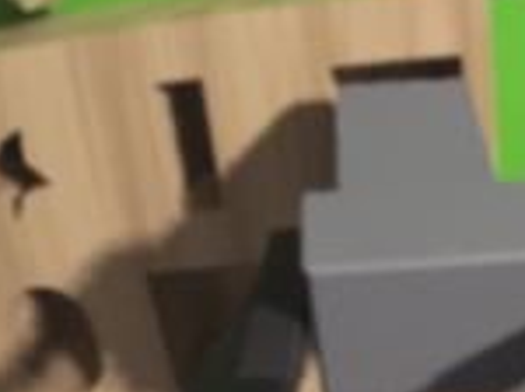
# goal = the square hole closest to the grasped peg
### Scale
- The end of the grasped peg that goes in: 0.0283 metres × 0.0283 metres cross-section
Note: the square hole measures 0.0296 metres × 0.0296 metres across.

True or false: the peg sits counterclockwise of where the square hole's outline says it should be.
False.
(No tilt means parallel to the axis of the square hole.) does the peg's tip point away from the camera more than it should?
no
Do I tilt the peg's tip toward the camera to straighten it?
No.
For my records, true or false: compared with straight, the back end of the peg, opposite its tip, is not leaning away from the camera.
False
